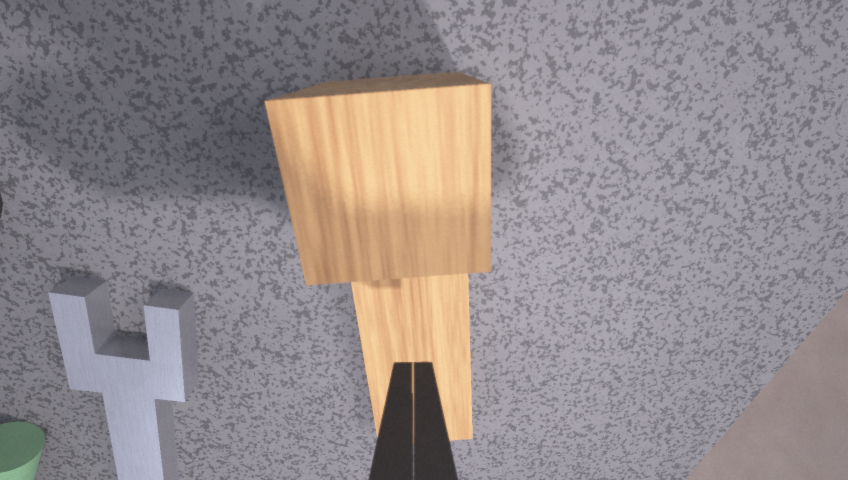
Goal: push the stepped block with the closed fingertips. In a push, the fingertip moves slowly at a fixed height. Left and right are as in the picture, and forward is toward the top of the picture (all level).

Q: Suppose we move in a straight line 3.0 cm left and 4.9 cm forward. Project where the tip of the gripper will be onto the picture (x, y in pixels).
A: (297, 236)

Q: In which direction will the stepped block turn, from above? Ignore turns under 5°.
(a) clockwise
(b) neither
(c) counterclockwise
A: a

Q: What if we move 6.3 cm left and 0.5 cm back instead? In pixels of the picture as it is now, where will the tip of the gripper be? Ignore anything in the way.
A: (217, 389)

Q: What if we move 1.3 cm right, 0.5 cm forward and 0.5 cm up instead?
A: (454, 370)

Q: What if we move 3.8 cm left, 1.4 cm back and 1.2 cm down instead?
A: (306, 382)

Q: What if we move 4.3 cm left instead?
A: (277, 376)

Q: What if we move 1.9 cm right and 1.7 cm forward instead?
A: (474, 329)

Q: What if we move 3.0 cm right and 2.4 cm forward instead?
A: (513, 311)

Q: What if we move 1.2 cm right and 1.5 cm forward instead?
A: (451, 335)

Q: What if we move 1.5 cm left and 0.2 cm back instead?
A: (366, 380)
